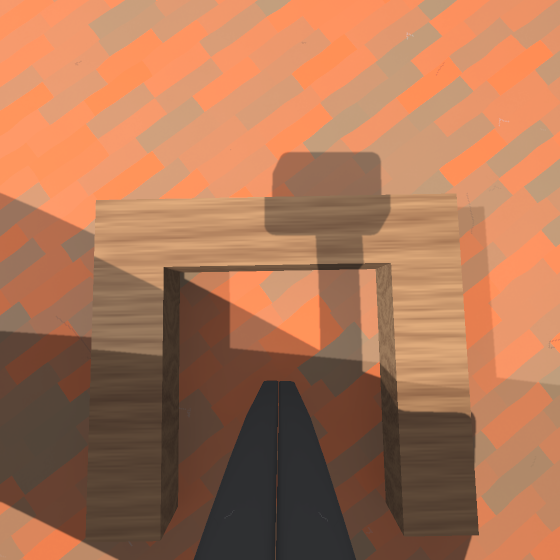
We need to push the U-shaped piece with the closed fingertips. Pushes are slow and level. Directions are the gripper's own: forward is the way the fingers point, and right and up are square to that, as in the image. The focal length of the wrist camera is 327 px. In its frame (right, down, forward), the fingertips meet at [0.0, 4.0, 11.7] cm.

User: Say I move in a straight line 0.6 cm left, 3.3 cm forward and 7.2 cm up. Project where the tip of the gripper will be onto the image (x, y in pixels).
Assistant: [267, 177]

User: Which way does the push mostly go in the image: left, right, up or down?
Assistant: up

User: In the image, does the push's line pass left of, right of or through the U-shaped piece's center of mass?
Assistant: Through it

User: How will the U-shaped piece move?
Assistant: It slides along with almost no turn.
